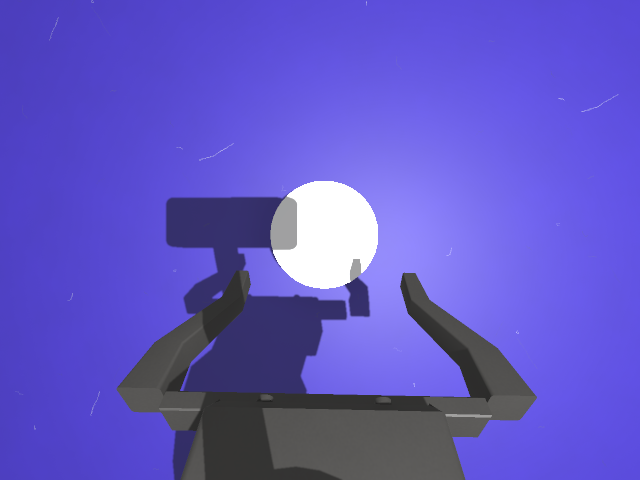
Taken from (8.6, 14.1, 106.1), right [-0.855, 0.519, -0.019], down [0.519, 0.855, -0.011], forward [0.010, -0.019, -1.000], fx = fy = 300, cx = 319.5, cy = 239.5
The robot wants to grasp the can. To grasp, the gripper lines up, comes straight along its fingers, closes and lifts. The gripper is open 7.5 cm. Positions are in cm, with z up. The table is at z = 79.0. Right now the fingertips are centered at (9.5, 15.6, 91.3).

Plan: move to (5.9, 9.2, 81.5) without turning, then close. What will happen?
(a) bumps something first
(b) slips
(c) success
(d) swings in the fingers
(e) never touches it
b

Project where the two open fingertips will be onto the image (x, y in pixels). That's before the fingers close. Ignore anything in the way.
(277, 174) and (368, 174)
